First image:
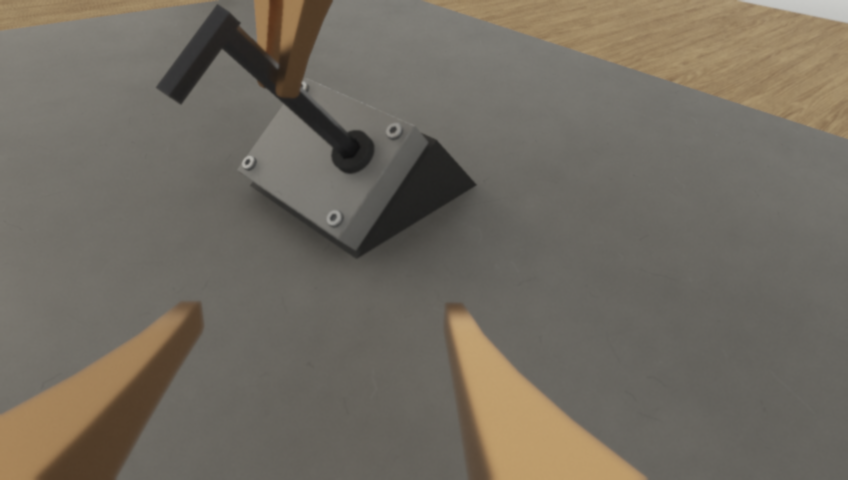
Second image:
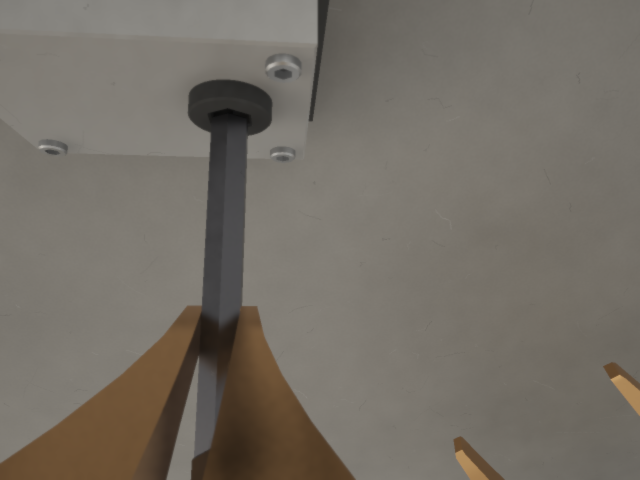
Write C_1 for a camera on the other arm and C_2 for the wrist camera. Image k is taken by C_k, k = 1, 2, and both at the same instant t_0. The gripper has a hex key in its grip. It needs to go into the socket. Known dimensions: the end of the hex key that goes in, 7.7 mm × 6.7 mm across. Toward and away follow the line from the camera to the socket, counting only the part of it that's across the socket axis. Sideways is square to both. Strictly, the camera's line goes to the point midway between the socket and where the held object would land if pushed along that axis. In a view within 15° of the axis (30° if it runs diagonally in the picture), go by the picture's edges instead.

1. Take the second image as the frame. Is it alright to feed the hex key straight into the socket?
Yes. It's lined up and straight, so guide it straight in.
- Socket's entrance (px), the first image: (349,148)
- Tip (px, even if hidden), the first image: (349,148)
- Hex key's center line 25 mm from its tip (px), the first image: (308,109)
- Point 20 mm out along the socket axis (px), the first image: (317,118)
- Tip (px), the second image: (230,120)
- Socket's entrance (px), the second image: (230,119)
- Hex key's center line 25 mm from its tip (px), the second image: (225,245)
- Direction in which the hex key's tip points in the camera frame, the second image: [0.00, -0.98, 0.22]
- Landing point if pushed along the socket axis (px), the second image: (230,119)
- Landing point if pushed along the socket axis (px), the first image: (349,148)
